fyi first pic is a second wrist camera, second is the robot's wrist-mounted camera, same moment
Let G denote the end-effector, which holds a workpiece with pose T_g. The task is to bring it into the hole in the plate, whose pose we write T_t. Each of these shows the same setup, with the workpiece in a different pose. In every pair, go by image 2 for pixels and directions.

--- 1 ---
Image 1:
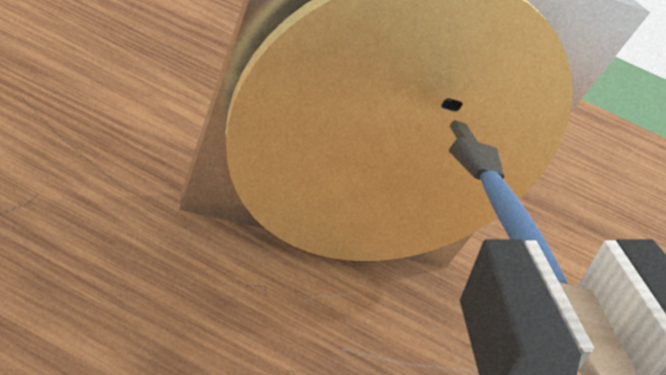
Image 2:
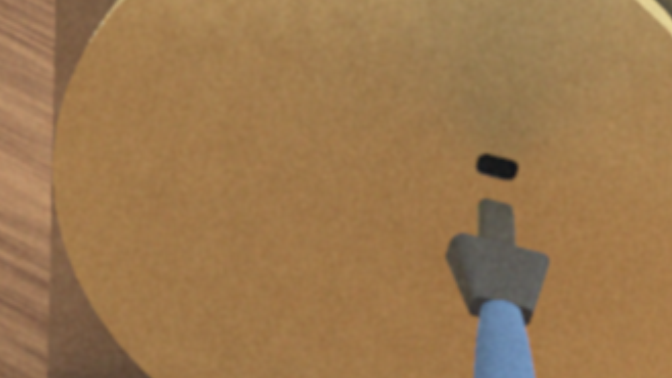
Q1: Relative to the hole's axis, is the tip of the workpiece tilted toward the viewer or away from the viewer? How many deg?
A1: 1° toward
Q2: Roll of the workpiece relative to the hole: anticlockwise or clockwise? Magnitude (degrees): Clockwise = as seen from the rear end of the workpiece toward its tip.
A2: 3° clockwise
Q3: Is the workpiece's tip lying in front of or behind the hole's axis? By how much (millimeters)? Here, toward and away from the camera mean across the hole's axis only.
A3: 1.4 mm behind
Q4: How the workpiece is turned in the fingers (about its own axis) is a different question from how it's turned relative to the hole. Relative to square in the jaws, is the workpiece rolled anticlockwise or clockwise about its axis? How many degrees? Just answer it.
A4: 20° clockwise

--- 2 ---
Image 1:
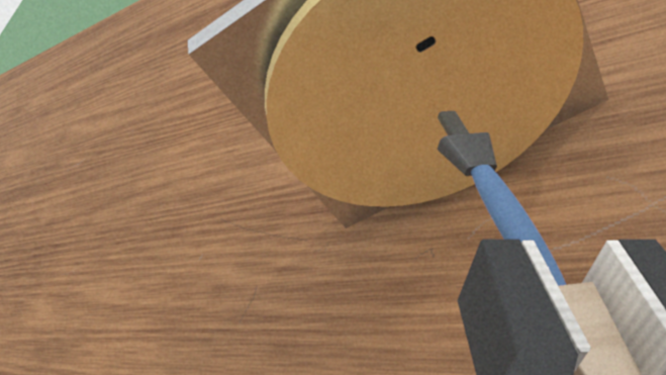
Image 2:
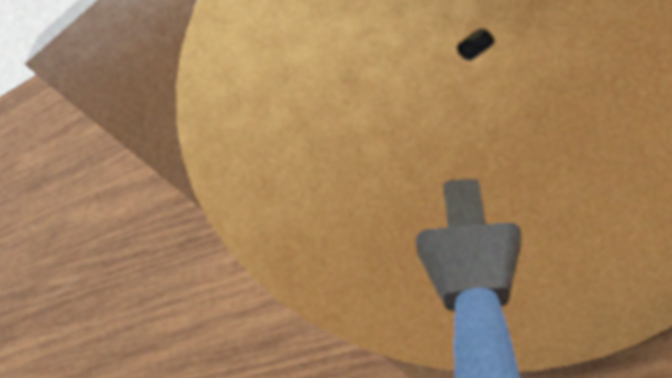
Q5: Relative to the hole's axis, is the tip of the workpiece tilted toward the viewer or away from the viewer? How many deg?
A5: 1° toward
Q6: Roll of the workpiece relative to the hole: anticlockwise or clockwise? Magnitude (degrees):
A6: 36° clockwise
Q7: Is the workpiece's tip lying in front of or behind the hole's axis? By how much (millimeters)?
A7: 3.0 mm behind
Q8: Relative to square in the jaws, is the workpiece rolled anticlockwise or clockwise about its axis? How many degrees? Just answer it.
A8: 0°

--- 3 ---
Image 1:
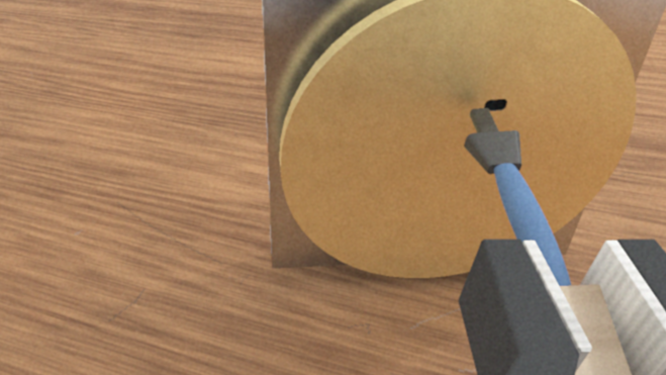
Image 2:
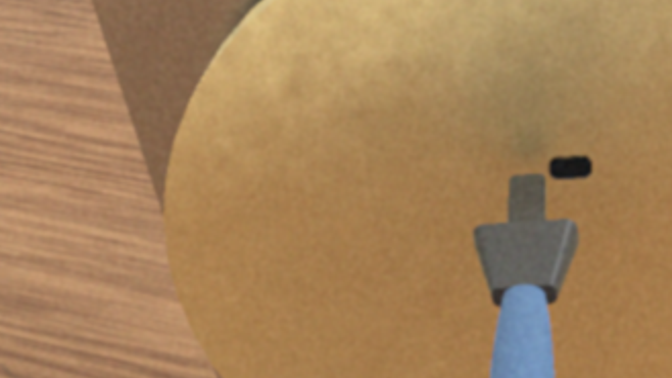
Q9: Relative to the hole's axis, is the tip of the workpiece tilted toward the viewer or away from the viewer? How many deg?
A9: 8° toward
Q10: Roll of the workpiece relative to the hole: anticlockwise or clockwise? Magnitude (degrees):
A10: 1° anticlockwise
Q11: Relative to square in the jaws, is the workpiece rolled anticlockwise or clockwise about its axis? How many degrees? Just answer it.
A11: 5° anticlockwise

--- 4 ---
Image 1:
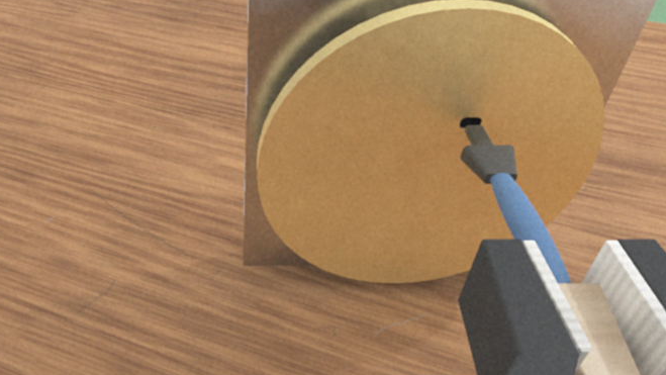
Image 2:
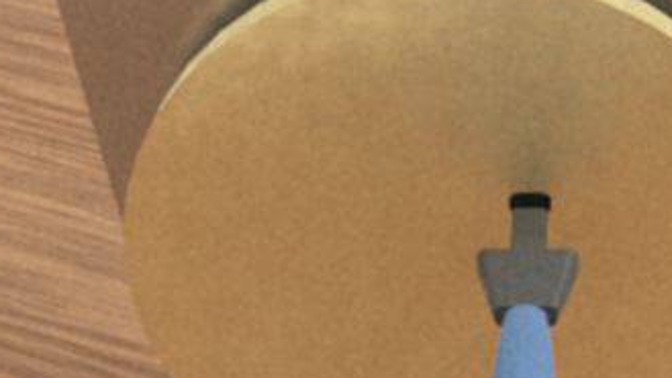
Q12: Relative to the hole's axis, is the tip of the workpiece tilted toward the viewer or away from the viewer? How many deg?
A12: 0°
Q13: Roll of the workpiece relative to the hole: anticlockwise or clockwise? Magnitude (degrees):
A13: 0°
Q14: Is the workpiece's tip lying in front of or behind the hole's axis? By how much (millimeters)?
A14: 0.0 mm
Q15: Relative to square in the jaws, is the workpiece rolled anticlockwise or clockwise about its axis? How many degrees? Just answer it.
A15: 0°

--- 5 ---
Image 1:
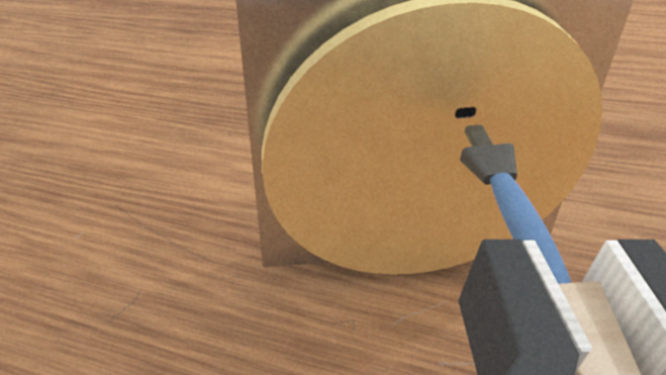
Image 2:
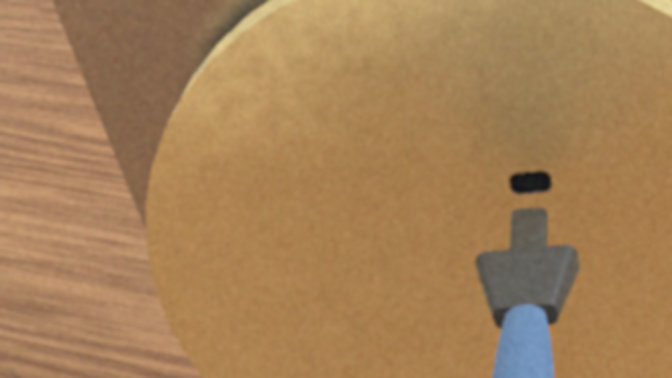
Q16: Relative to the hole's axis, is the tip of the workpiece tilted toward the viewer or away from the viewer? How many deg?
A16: 0°
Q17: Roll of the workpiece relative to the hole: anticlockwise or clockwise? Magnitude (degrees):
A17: 0°
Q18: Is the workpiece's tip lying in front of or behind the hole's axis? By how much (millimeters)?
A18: 0.3 mm behind
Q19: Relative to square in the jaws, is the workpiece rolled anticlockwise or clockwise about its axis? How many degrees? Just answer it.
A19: 6° anticlockwise

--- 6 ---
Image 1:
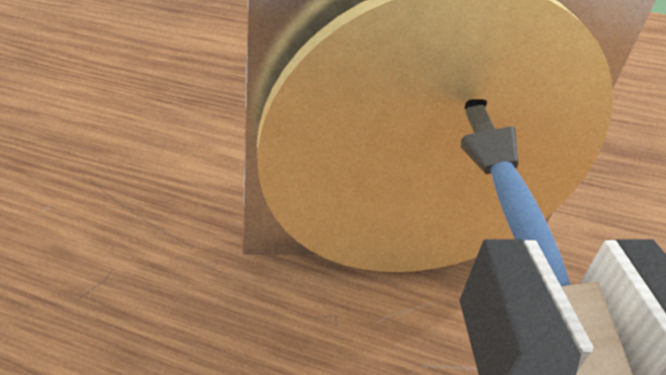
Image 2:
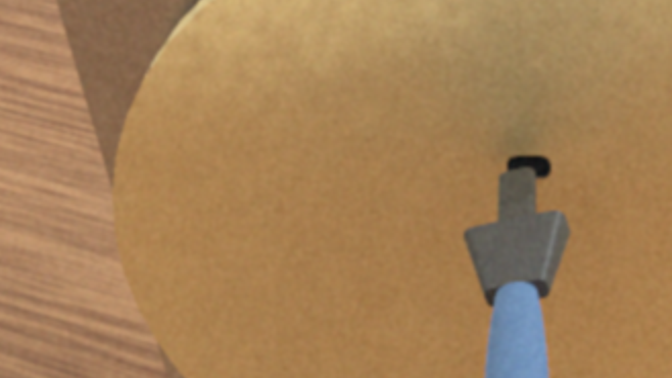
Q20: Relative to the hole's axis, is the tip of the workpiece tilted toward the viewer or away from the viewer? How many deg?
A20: 7° toward
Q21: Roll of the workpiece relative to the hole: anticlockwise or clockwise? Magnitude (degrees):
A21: 14° anticlockwise
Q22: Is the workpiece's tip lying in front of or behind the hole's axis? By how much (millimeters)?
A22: 0.4 mm in front
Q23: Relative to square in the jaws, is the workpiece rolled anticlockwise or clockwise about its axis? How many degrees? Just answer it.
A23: 14° anticlockwise
